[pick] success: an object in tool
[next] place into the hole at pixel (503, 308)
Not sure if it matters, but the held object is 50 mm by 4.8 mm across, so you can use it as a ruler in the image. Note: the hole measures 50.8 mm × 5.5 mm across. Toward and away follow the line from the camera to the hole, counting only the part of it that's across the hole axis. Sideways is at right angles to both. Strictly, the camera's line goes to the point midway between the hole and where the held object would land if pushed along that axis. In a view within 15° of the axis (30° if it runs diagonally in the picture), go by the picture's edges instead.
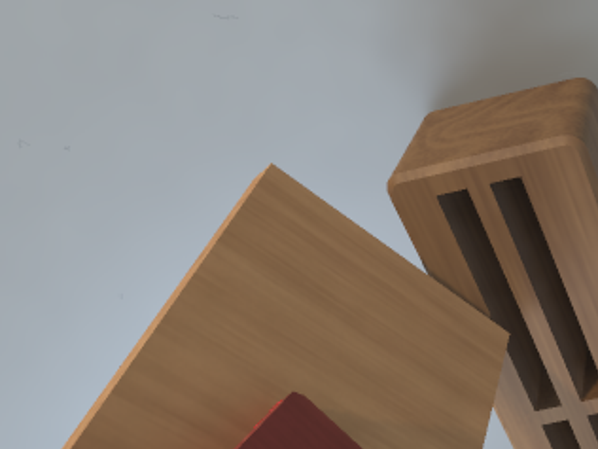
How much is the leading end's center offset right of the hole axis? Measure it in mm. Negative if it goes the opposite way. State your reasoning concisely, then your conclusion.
Leading end at [391, 261], hole at [503, 308]
Gap along the axis ≈ 1.9 mm
Pushed straight in, it lands at [394, 254]
Its miss has a component of 121.5 px left
Scale that way ≈ 5.82 px/mm
Offset = 121.5 / 5.82 = 20.9 mm
Final answer: -20.9
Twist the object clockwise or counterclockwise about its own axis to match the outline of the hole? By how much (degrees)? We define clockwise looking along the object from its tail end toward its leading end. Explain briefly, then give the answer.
Across its leading end, its midline runs from [263, 170] to [501, 338]
Matched to the hole, that would run from [321, 142] to [449, 359]
So it's rolled about 27° counterclockwise
Final answer: 27° clockwise
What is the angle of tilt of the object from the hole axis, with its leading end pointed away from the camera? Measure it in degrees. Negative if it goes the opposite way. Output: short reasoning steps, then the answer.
If it were straight, the object would be seen about 39° from end-on
It's seen about 44° from end-on
Its tail end leans 44 - 39 = 5° away from the camera, so its leading end points toward the camera
Final answer: -5
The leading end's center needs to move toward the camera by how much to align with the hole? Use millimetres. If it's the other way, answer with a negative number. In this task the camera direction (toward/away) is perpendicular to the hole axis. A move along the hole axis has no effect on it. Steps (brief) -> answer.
Leading end at [391, 261], hole at [503, 308]
Gap along the axis ≈ 1.9 mm
Pushed straight in, it lands at [394, 254]
Its miss has a component of 19.2 px toward the camera
Scale that way ≈ 4.52 px/mm
Offset = 19.2 / 4.52 = 4.2 mm
Final answer: -4.2
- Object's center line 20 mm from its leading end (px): [354, 347]
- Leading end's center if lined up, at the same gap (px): [502, 315]
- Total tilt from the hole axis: 6°
